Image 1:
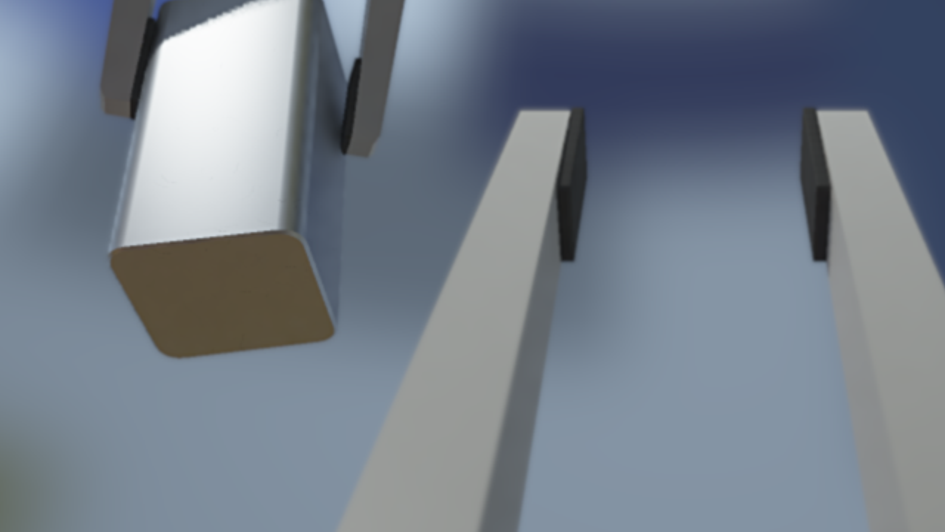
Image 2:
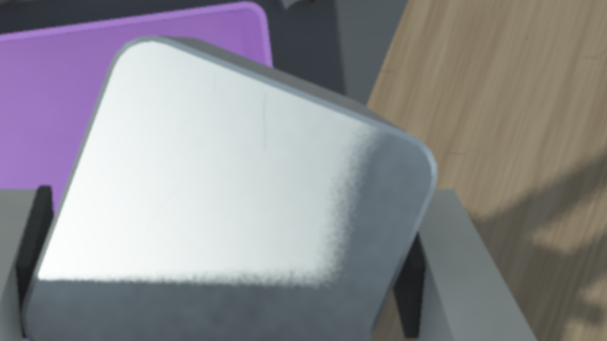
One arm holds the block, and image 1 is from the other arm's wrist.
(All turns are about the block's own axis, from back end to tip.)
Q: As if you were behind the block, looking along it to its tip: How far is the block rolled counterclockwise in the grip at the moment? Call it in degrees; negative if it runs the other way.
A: -21

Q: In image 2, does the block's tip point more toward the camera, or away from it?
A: Away
